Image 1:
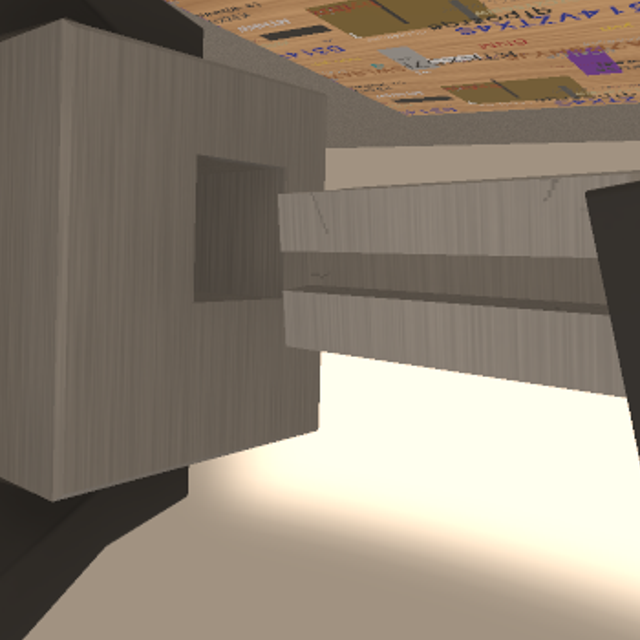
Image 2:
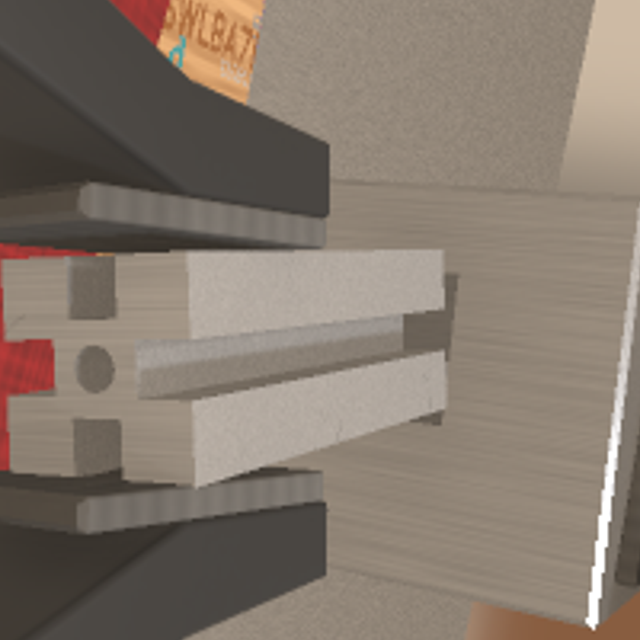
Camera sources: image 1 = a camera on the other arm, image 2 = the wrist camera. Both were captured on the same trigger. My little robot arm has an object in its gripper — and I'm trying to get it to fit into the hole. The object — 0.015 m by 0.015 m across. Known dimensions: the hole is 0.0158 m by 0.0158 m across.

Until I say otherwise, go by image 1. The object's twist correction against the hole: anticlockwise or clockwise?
The twist correction is clockwise.
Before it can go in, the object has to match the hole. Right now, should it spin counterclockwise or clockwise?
clockwise
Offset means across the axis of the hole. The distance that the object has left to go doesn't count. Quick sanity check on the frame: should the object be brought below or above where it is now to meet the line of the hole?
Above
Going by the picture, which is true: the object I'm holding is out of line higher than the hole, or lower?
lower
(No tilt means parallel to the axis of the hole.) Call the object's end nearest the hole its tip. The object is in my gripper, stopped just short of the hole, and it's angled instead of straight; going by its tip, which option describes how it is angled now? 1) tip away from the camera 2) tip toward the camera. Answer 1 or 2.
1
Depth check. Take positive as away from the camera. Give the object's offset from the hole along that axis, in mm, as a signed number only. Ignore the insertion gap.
+1.5
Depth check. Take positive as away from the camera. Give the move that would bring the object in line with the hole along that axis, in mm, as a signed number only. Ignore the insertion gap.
-1.5
